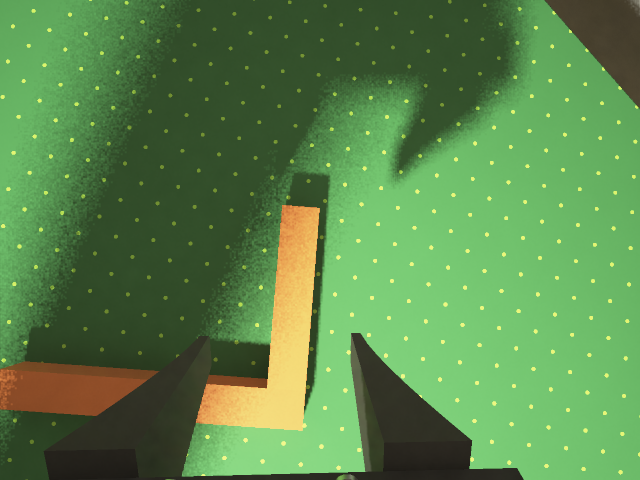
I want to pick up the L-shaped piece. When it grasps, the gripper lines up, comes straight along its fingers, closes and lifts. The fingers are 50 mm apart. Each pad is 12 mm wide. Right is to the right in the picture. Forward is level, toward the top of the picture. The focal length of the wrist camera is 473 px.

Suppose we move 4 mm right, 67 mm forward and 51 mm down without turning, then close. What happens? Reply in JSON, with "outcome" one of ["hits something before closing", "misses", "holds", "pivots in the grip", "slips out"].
{"outcome": "misses"}
